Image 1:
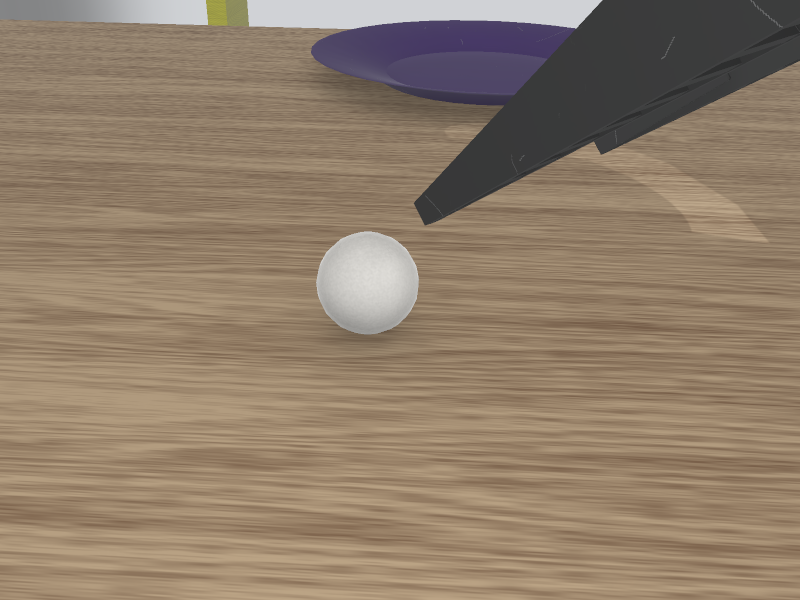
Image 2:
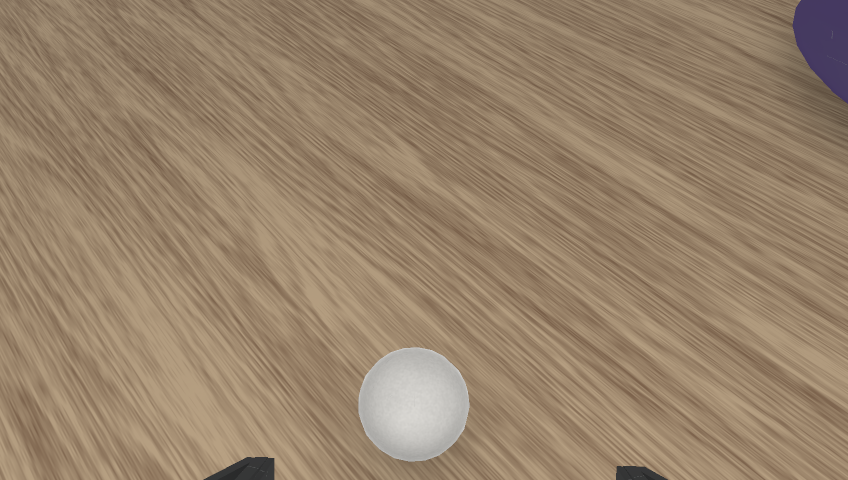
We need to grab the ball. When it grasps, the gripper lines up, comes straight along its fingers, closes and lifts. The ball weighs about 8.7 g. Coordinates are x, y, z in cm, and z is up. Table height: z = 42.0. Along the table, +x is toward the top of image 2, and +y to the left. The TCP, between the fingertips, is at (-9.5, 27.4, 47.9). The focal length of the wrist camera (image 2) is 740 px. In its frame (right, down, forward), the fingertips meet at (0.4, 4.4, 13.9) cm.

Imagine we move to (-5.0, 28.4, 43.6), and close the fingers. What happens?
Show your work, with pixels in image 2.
Open fingertips: (287, 405) and (523, 411)
Their height above the table: 1.6 cm
Way in: clear.
The fingers overlap it by 1.3 cm from their tips.
Width at the pads: 2.8 cm
Once gripped, the pads press on it about 10° from head-on.
Weight: about 8.7 g
Center of mass: (413, 403)
The pads can hold that.
Answer: It's held firmly, and lifts cleanly.
